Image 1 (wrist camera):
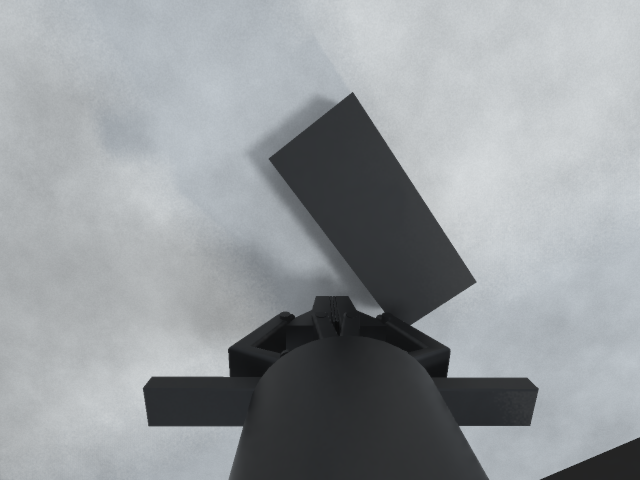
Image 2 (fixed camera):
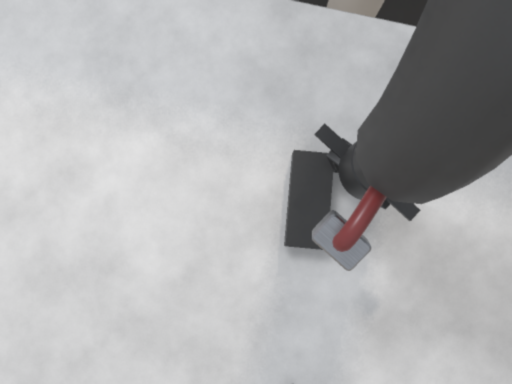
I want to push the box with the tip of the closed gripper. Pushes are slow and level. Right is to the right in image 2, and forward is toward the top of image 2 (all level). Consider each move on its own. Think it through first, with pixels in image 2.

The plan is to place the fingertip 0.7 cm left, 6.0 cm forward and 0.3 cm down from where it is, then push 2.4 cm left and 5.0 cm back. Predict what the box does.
Center of mass: (308, 200)
Path: (344, 124) to (323, 169)
The line of the push goes through the center of mass.
That leaves almost no lever to turn it.
Answer: It slides along with almost no turn.

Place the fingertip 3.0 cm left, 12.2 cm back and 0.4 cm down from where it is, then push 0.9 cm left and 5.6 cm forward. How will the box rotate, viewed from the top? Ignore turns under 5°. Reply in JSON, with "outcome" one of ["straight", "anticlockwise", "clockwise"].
Center of mass: (308, 200)
Path: (326, 293) to (317, 240)
Looking along the push, its line passes 0.1 cm right of the center of mass.
That leaves almost no lever to turn it.
Answer: {"outcome": "straight"}
